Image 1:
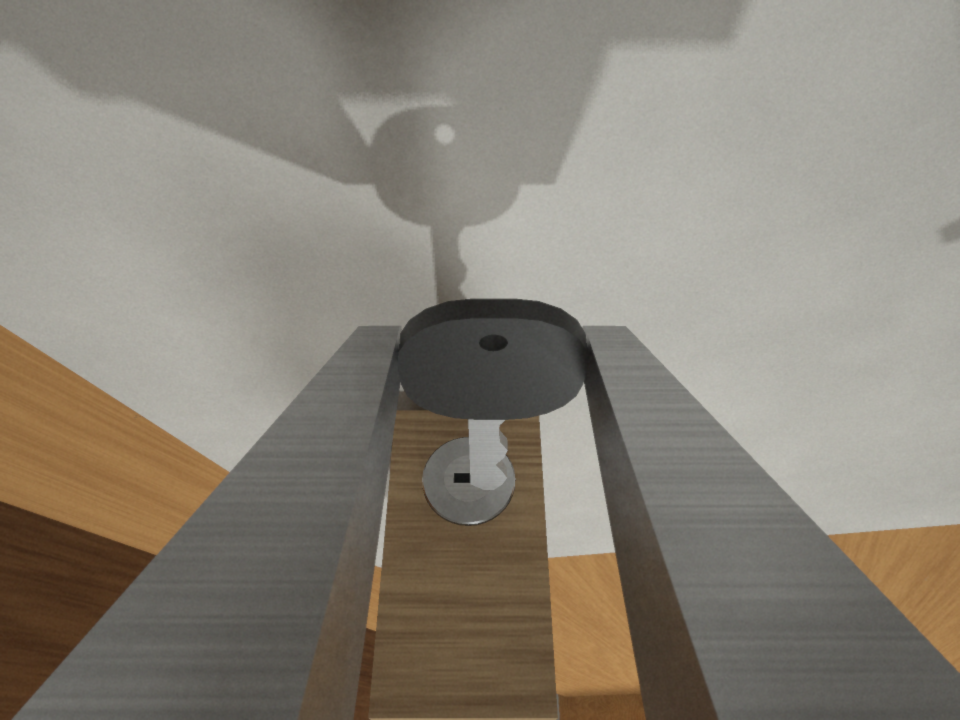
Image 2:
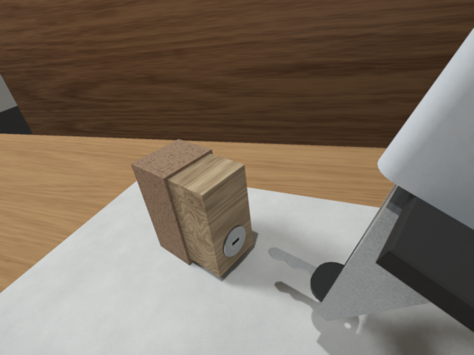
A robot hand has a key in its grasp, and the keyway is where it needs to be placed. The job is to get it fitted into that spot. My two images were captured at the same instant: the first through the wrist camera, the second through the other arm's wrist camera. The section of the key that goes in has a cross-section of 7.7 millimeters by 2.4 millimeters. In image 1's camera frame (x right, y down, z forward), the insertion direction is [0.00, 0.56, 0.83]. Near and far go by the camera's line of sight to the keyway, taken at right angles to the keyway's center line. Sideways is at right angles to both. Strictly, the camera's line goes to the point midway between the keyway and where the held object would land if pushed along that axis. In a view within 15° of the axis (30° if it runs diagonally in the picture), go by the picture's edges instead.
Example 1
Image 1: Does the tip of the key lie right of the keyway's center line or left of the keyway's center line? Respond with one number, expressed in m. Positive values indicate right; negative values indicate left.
0.0048
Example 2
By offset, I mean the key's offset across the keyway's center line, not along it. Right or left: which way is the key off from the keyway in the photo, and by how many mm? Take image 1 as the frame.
Right, 4.8 mm
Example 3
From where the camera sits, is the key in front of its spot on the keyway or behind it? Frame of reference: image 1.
in front
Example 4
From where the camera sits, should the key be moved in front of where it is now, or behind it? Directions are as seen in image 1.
behind
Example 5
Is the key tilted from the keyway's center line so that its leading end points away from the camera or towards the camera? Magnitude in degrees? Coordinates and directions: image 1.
0°
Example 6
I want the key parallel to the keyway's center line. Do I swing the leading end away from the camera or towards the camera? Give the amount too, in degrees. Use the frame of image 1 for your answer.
0°
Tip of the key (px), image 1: (488, 484)
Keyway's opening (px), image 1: (468, 478)
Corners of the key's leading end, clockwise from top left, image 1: (483, 479), (494, 479), (494, 489), (483, 489)
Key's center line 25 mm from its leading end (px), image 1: (490, 430)
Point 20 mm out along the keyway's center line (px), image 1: (467, 446)
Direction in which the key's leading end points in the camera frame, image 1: [0.00, 0.56, 0.83]
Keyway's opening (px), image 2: (235, 241)
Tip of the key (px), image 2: (269, 250)
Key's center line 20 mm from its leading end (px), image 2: (296, 263)
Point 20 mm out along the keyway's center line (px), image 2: (256, 252)
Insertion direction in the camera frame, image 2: [-0.77, -0.27, 0.58]
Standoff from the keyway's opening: 0.0356 m
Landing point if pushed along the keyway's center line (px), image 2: (228, 229)
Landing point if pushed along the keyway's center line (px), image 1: (487, 537)
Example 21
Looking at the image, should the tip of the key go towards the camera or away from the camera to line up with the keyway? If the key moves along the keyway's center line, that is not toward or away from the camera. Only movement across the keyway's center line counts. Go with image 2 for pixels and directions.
Away
